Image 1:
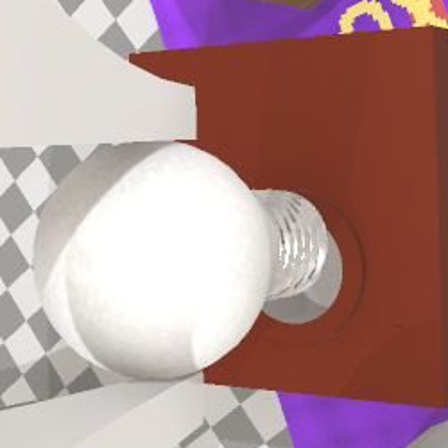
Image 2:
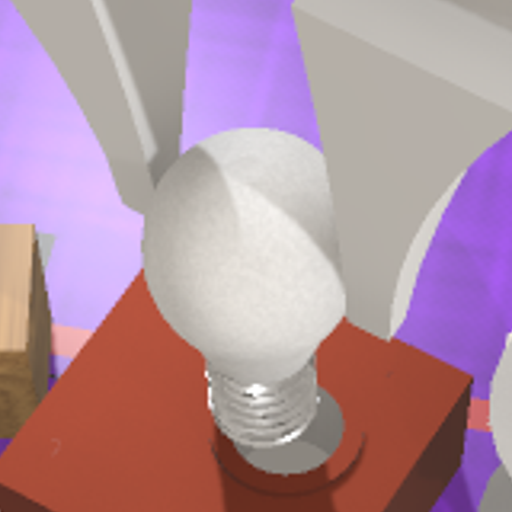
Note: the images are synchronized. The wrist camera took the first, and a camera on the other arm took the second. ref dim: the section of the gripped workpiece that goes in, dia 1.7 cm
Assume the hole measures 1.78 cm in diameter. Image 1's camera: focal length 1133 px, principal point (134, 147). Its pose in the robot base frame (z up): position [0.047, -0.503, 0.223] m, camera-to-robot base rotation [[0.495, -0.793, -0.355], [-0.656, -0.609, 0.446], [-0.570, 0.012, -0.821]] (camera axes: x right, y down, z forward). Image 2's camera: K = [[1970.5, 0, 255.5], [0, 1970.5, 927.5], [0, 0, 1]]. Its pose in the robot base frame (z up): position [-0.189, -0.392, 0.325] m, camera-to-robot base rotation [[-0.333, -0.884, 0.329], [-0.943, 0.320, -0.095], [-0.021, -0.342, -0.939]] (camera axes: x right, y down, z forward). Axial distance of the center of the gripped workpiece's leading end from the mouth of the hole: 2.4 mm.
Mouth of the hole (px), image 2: (286, 425)
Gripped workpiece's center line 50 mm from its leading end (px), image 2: (248, 178)
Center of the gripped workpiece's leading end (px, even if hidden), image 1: (282, 242)
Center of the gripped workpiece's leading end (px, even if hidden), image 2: (263, 405)
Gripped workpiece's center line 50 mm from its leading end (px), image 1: (88, 265)
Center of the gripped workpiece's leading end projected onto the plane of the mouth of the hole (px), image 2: (264, 414)
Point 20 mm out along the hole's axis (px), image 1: (226, 281)
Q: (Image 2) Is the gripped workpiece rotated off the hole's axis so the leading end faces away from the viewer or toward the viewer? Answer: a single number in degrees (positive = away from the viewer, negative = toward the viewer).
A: -1
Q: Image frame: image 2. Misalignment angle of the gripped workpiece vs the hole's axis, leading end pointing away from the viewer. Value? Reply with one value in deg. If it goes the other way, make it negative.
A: -1
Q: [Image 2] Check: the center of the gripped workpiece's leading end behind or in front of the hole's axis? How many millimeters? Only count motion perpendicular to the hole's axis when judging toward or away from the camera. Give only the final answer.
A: Behind, 2.2 mm
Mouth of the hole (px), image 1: (290, 267)
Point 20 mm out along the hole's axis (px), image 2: (285, 346)
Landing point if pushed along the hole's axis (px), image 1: (289, 241)
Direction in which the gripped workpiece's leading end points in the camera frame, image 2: [0.04, 0.35, 0.94]
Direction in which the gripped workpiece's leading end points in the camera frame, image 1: [0.57, 0.01, 0.82]
